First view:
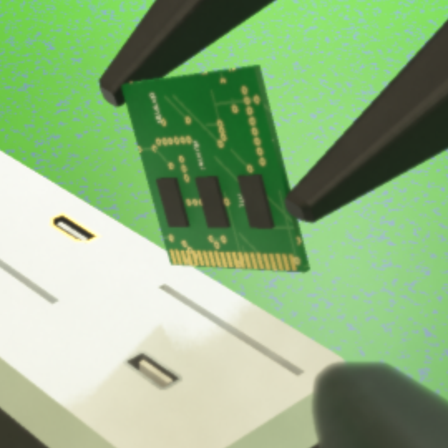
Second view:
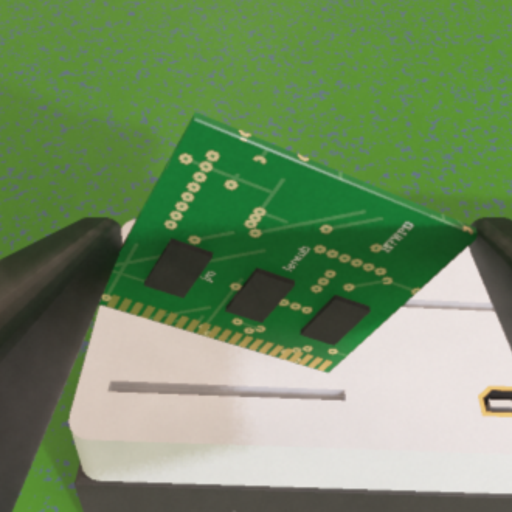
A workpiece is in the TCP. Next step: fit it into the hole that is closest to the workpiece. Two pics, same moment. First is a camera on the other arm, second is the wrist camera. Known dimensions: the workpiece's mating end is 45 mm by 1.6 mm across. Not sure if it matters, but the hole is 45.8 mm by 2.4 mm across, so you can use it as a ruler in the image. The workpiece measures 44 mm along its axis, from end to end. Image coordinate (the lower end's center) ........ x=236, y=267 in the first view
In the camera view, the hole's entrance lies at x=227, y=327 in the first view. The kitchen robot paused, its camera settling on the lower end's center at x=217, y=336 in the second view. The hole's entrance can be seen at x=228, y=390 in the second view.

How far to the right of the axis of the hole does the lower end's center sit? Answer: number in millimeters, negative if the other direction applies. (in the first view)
1
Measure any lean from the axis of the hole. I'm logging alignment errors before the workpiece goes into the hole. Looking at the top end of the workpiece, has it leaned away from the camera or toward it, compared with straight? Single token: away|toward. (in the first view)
away
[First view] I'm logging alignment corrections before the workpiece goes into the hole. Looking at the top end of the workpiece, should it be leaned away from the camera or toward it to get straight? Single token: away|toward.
toward
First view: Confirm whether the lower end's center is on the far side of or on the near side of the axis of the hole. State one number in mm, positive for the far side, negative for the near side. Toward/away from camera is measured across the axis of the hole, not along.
-1
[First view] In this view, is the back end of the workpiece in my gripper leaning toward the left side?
Yes
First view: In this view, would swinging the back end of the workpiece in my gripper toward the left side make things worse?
Yes
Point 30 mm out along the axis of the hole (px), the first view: x=230, y=216
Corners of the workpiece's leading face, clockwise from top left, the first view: x=171, y=265, x=176, y=263, x=309, y=270, x=304, y=273
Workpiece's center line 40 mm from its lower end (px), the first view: x=190, y=92
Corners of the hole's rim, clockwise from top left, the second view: x=110, y=380, x=345, y=389, x=346, y=400, x=107, y=391
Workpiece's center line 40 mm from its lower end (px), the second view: x=333, y=195
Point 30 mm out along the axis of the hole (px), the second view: x=229, y=292
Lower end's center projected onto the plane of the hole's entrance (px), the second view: x=218, y=390
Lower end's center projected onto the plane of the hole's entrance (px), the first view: x=234, y=331
